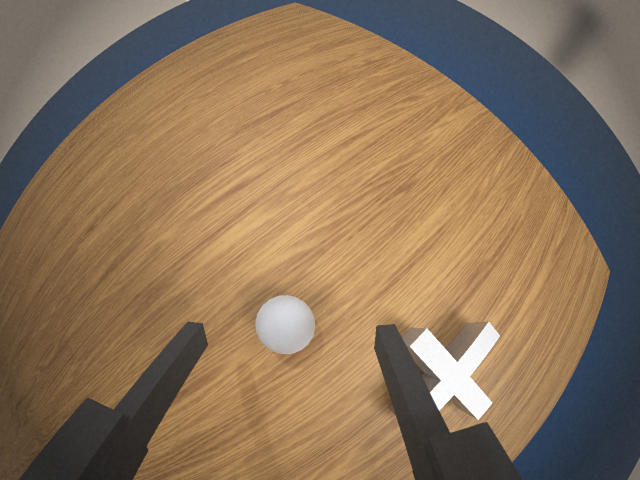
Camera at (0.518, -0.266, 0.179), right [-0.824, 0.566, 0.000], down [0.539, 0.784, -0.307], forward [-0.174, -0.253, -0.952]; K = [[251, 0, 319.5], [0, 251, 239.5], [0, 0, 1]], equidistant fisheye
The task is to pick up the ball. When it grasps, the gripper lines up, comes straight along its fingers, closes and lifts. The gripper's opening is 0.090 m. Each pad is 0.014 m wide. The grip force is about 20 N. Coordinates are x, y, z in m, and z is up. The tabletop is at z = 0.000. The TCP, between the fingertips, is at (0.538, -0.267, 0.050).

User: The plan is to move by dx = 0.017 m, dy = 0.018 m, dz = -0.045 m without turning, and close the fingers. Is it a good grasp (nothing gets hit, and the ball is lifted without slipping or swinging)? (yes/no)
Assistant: no

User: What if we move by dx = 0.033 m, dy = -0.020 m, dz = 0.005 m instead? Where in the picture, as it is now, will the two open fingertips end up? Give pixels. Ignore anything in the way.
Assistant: (145, 328) and (298, 343)

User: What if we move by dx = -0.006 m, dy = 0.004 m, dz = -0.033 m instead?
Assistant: (236, 332) and (375, 332)
